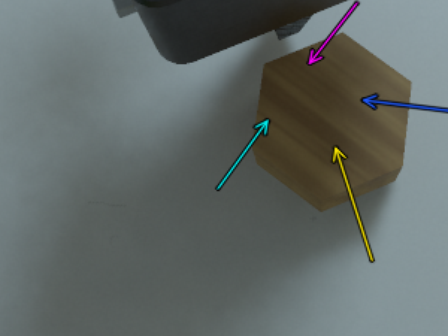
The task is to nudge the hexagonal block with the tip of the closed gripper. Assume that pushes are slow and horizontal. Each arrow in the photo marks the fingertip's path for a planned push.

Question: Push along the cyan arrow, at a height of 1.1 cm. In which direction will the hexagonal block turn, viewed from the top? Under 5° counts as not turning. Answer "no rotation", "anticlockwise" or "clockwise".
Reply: clockwise
